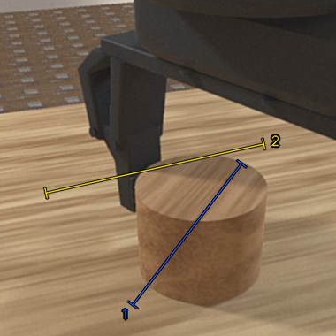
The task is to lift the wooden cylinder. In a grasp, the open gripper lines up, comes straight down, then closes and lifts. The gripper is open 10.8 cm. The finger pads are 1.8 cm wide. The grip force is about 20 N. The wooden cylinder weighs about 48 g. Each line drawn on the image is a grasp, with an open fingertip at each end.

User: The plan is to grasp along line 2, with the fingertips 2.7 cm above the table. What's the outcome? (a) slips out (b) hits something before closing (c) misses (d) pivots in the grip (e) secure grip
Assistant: c
